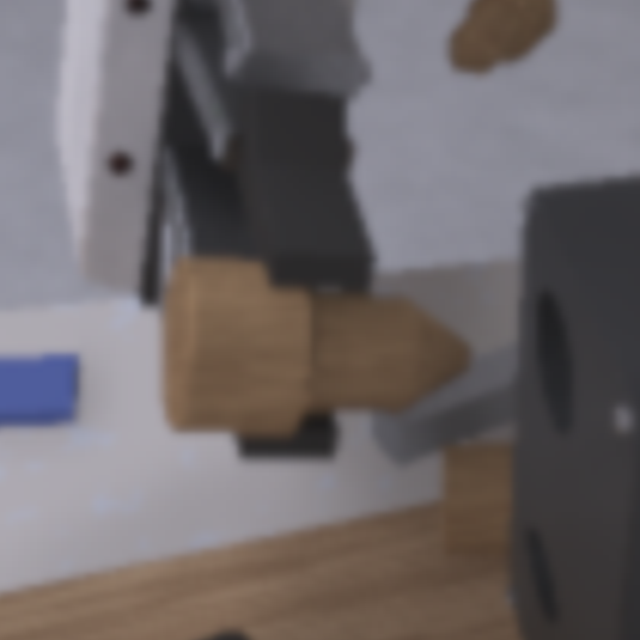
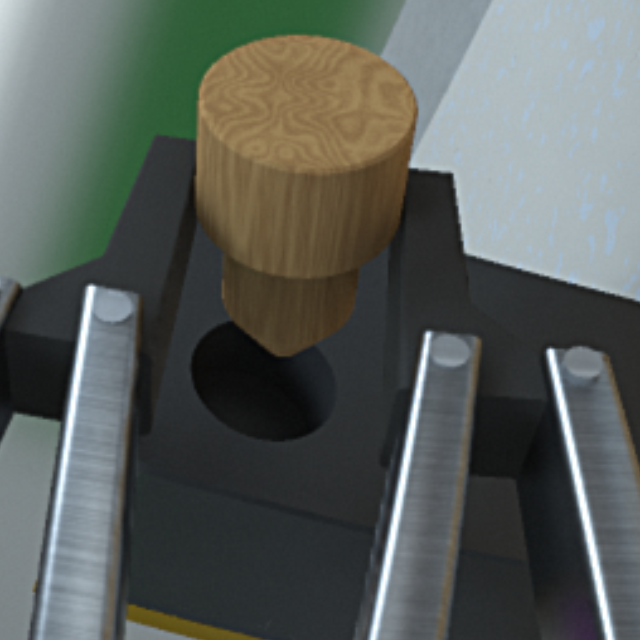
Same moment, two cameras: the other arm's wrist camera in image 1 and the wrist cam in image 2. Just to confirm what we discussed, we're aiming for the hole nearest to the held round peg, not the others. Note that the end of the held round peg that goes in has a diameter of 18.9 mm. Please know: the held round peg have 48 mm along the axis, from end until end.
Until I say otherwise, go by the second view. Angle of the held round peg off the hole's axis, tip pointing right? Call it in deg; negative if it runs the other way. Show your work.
Tip at (283, 344)
30 mm back along its center line: (298, 200)
If it were straight, that would be at (348, 213)
The difference has a component of 50.6 px left
At about 7.6 px/mm, that's 50.6 / 7.6 = 6.7 mm
Its tail end leans asin(6.7 / 30) = 13° that way, so its tip points right
Final answer: 13
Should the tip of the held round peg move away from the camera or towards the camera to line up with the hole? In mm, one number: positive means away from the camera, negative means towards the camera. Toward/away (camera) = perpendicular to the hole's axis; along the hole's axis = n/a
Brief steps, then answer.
The second view: tip at (283, 344), hole at (264, 378)
The first view: tip at (466, 357), hole at (554, 362)
Let g be the gap along the axis, d the offset away from the second view's camera, and s the offset to the right in the second view
s ≈ 0.2 mm
In the second view it looks 5.8 mm out along the axis: 0.62 g + 0.78 d = 5.8
In the first view it looks 14.0 mm out along the axis: 0.97 g - 0.14 d + 0.18 s = 14.0
Solving: g = 13.9 mm, d = -3.6 mm
Final answer: 3.6
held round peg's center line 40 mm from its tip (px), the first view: (223, 346)
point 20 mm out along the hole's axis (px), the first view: (433, 378)
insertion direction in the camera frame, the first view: [0.98, -0.14, 0.16]
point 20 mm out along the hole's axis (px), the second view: (302, 303)
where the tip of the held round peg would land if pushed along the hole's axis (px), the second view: (257, 394)
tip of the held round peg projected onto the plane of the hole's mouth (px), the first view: (548, 346)
